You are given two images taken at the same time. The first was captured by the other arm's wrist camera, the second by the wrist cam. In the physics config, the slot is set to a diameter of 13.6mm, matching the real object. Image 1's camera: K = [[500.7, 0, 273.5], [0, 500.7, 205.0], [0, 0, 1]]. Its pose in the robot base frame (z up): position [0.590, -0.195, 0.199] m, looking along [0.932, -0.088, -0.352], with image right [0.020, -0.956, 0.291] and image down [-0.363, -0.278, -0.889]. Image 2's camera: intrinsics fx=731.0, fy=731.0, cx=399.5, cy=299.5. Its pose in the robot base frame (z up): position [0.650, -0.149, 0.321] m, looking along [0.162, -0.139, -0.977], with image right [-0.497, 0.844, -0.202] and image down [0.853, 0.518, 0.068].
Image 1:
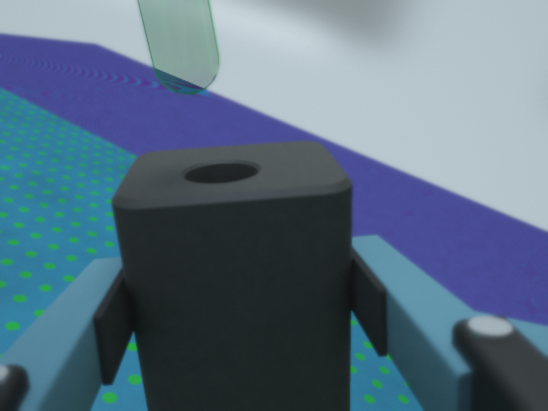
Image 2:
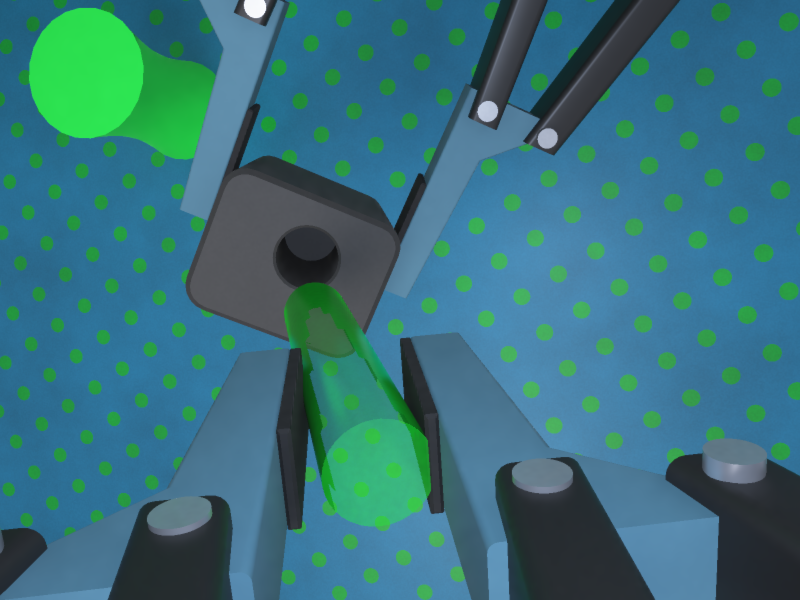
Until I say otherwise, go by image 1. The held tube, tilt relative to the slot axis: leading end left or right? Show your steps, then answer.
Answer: Leading end at (193, 92)
10 mm back along its center line: (181, 36)
If it were straight, that would be at (187, 35)
The difference has a component of 5.9 px left
At about 5.7 px/mm, that's 5.9 / 5.7 = 1.0 mm
Its rear end leans asin(1.0 / 10) = 6° that way, so its leading end points right
Answer: right

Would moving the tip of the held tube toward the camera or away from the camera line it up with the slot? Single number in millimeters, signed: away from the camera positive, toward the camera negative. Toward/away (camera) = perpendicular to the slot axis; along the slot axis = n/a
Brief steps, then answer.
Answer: Leading end at (193, 92), slot at (221, 170)
Gap along the axis ≈ 13.5 mm
Pushed straight in, it lands at (200, 162)
Its miss has a component of 9.5 px away from the camera
Scale that way ≈ 1.49 px/mm
Offset = 9.5 / 1.49 = 6.4 mm
Answer: -6.4

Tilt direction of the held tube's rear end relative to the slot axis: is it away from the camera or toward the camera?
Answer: toward

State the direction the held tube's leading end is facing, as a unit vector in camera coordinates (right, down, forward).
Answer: [0.14, 0.90, 0.42]

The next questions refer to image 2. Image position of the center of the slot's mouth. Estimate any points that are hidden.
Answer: (307, 258)

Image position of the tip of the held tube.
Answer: (312, 306)

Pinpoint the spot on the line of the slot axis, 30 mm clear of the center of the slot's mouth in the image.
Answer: (301, 289)

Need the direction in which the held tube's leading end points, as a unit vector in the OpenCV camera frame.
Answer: [-0.21, -0.22, 0.95]

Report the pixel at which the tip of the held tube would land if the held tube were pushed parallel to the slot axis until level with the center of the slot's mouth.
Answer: (314, 291)
